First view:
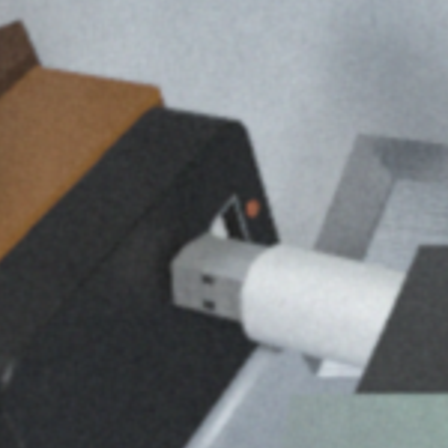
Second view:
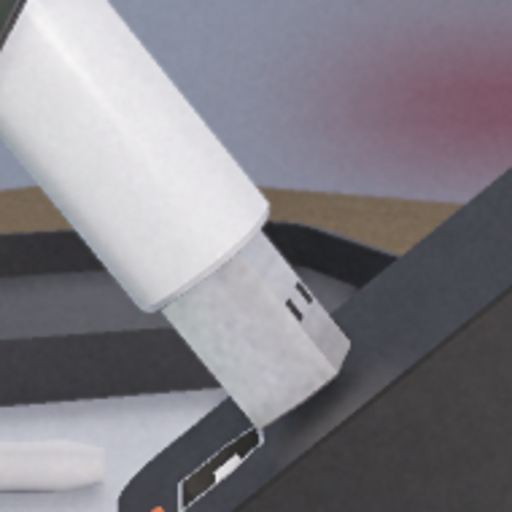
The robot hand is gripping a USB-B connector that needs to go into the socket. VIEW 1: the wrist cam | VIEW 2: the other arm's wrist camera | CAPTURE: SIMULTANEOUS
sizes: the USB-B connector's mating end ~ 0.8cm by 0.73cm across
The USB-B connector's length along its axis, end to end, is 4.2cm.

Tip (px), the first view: (189, 271)
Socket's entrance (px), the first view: (226, 239)
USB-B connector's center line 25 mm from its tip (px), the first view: (355, 312)
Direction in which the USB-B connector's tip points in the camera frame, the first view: [-0.89, -0.13, 0.44]
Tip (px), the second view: (309, 385)
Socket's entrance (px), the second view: (220, 465)
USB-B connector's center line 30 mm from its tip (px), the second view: (55, 71)
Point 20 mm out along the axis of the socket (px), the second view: (51, 266)
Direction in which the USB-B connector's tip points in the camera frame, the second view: [0.62, 0.77, 0.15]
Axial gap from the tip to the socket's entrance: 1.1 mm
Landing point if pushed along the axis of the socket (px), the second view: (317, 396)
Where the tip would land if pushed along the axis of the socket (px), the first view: (182, 270)
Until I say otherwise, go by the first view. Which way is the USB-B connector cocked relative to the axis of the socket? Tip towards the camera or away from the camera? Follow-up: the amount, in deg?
Away, 1°
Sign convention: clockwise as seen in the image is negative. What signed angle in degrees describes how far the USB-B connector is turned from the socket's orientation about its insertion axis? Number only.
-19
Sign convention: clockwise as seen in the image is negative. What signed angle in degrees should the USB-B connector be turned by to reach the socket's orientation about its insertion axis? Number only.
19
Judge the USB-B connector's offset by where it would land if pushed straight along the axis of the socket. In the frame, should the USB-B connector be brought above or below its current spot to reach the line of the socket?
Above
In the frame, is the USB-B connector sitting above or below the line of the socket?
Below
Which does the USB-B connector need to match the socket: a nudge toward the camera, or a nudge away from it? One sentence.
It needs a nudge away from the camera.
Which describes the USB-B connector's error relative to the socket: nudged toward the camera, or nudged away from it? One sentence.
It's nudged toward the camera.
